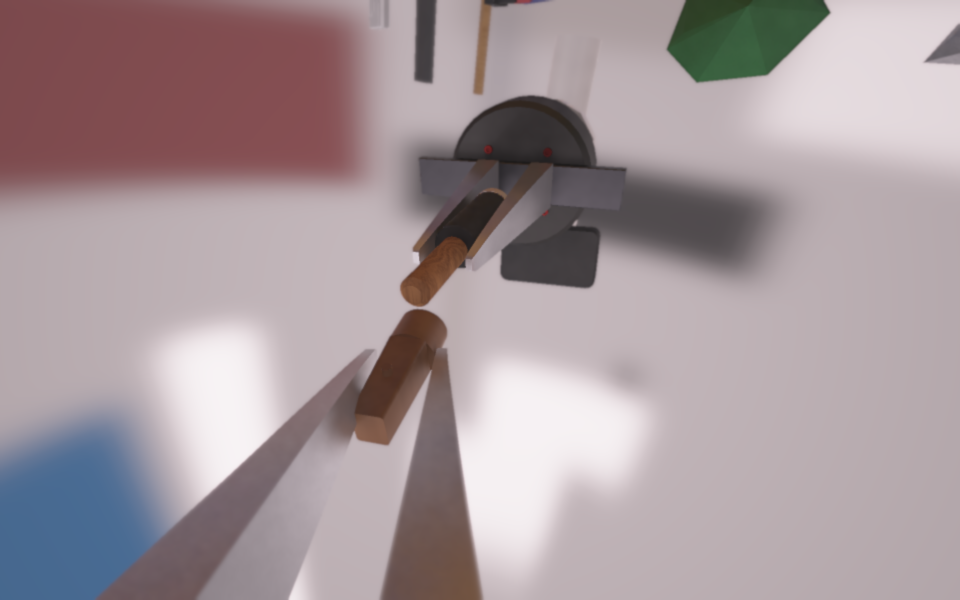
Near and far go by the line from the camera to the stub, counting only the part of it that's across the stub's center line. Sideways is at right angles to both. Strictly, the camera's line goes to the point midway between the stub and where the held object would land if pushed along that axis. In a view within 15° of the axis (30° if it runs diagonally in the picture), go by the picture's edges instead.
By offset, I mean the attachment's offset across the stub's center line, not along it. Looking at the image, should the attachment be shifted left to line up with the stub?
Yes
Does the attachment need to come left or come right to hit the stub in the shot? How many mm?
Left, 10 mm
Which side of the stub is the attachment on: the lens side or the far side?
the far side
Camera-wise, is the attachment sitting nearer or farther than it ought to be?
farther
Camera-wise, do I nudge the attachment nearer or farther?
nearer
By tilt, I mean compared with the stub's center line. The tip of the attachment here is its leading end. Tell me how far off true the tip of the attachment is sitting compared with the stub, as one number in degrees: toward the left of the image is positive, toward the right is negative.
6°
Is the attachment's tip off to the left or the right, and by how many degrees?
The left, 6°
